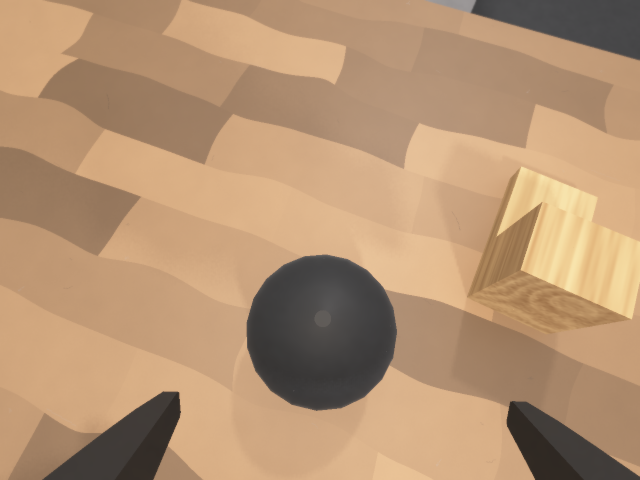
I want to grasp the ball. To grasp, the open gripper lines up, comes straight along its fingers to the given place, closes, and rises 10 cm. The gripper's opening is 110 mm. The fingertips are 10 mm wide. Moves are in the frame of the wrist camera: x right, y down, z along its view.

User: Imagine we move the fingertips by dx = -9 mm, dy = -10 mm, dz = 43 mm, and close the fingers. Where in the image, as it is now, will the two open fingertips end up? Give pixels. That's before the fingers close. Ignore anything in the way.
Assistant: (196, 339) and (441, 346)

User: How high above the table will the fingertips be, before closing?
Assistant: 46 mm

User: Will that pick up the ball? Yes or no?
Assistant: Yes

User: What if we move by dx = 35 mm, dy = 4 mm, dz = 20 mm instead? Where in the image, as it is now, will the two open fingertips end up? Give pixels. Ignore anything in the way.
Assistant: (289, 391) and (573, 399)

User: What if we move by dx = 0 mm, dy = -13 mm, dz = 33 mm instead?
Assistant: (209, 337) and (469, 344)

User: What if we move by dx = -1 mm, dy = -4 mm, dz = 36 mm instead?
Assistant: (207, 357) and (463, 364)

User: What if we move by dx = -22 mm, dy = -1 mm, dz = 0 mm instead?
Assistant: (113, 400) and (441, 410)

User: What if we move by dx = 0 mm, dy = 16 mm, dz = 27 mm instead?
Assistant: (204, 413) and (475, 420)

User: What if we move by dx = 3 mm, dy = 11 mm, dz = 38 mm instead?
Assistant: (218, 390) and (470, 397)
